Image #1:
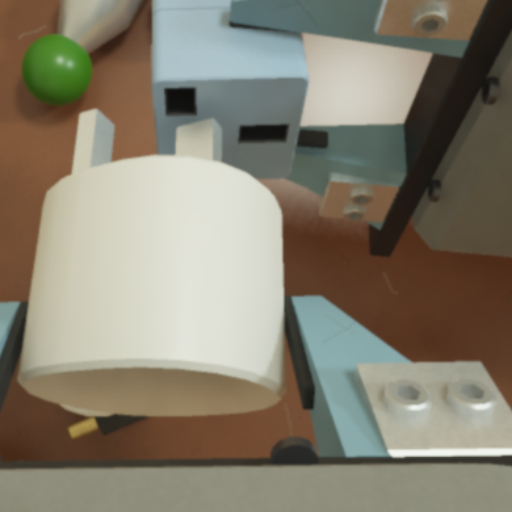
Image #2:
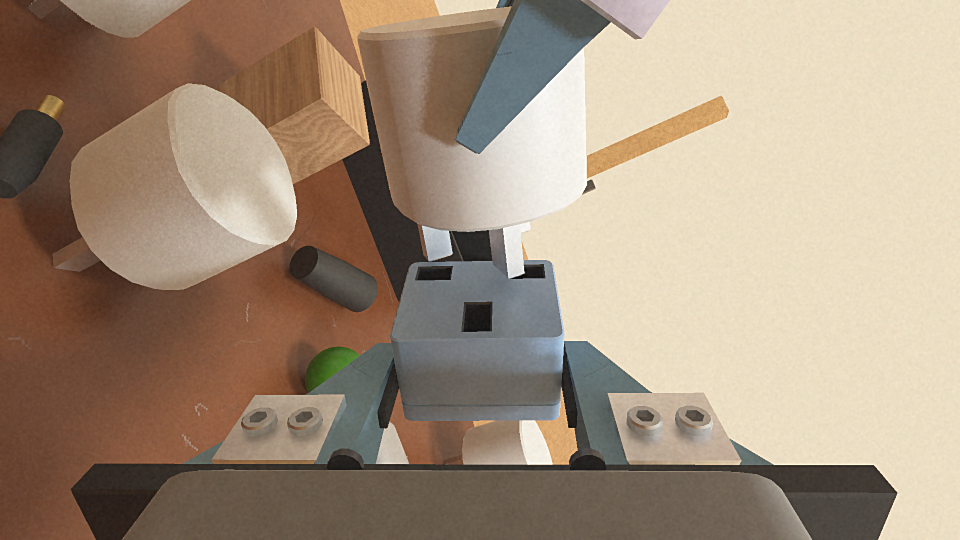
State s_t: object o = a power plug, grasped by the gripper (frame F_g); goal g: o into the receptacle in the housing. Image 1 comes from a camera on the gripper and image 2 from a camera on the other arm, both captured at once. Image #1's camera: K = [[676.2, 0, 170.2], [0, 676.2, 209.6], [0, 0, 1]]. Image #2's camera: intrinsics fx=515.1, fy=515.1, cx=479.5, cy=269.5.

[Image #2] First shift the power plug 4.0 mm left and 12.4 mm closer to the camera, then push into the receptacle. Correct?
Not yet. Tilt the power plug's rear end 4° right and 4° closer to the camera, pivoting on its tip. Roll it 26° clockwise, as seen from its rear end. Then make that move, and slide it straight in.
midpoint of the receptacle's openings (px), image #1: (227, 134)
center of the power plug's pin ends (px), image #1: (166, 134)
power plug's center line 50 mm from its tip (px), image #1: (151, 381)
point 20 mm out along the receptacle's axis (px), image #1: (232, 217)
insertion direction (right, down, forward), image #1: [-0.01, -0.86, 0.51]
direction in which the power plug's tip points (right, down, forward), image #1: [0.05, -0.90, 0.44]
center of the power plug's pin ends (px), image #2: (494, 258)
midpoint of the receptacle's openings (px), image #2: (478, 295)
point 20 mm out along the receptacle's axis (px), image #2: (474, 214)
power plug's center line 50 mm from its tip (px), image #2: (467, 30)
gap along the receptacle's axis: 2.0 mm
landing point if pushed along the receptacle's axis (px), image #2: (494, 265)
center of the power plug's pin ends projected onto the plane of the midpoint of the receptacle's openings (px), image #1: (166, 126)
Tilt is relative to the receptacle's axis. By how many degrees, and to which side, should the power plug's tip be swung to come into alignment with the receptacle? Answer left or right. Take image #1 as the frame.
3 degrees, left
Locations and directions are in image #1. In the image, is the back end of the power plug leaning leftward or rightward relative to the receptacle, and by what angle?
Leftward, 3°
